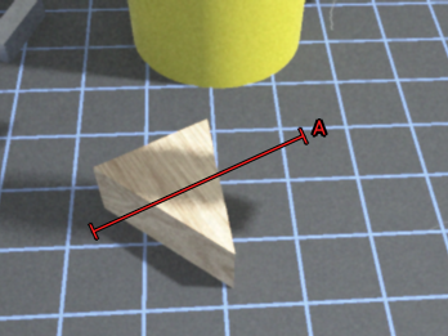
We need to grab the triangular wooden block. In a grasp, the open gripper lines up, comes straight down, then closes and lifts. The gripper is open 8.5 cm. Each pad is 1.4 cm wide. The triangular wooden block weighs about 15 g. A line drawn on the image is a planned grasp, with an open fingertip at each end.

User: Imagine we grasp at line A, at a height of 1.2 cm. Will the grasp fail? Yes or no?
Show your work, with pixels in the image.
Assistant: Open fingertips: (93, 231) and (303, 136)
Way in: clear.
The fingers overlap it by 0.9 cm from their tips.
Width at the pads: 3.5 cm
Once gripped, the pads press on it about 20° from head-on.
Weight: about 15 g
Center of mass: (179, 197), 0.1 cm horizontally from the middle of where it's gripped
The pads can hold that.
Answer: No
